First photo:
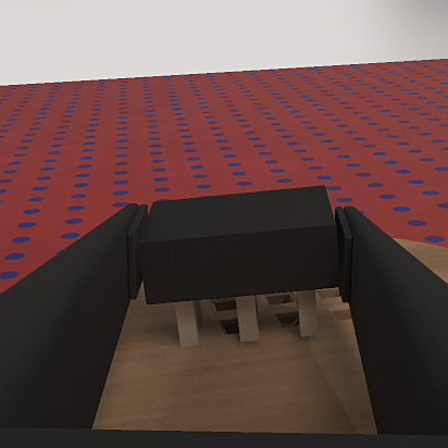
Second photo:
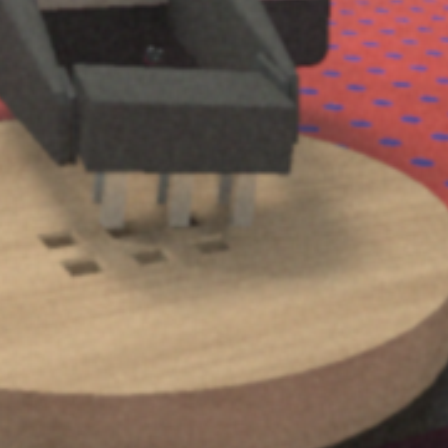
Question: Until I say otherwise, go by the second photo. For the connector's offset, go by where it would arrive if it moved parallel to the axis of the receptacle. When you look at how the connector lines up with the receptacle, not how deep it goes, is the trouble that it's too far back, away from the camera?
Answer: Yes

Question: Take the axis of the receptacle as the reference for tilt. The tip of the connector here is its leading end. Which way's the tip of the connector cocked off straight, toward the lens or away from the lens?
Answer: Toward

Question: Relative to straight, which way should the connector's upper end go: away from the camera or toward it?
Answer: Its upper end should go toward the camera.

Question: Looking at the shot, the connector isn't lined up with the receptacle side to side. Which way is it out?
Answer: Right

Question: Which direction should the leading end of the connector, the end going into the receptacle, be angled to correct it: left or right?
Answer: right

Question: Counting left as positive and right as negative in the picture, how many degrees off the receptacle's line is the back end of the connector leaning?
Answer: -3°

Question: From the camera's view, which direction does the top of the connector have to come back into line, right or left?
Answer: Left

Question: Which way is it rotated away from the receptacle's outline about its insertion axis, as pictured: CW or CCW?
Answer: CW

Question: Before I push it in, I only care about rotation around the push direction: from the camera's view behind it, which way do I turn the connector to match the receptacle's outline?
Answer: Counterclockwise
